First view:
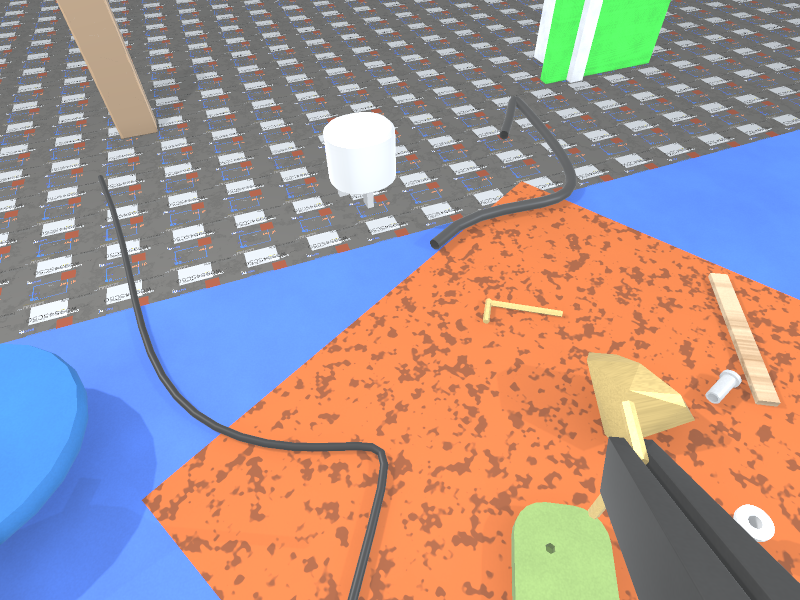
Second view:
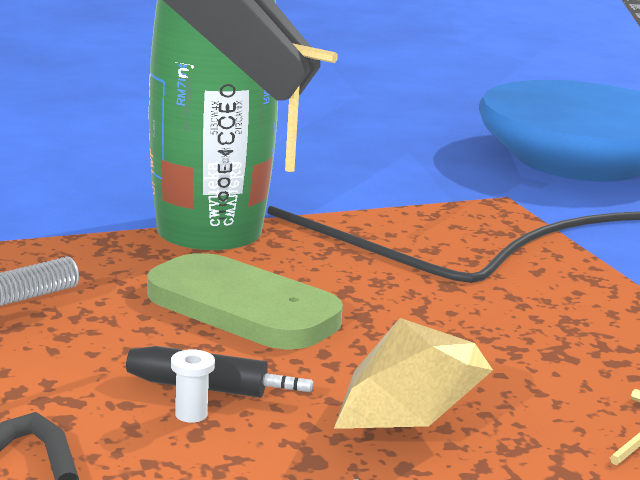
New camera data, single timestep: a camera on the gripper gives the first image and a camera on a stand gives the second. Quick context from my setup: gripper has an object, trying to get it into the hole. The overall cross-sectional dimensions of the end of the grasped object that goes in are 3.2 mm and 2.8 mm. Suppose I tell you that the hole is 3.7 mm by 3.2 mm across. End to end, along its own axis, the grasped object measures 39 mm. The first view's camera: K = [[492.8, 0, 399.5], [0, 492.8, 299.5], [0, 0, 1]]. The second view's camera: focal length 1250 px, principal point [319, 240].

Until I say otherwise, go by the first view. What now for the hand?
Twist the object 2.6° clockwise, as seen from its upper end. Shift the object 2.2 mm left and 3.0 mm toward the top of the picture. Then push it straight in.
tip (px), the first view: [593, 513]
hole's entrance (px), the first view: [550, 548]
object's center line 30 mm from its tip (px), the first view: [628, 468]
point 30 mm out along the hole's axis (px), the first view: [571, 518]
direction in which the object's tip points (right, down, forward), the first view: [0.01, 0.67, 0.74]
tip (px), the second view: [289, 170]
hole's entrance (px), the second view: [293, 299]
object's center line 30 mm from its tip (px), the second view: [295, 74]
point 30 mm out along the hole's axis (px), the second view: [299, 211]
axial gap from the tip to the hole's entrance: 43.2 mm
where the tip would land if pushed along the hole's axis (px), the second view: [282, 299]
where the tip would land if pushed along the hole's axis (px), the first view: [558, 557]
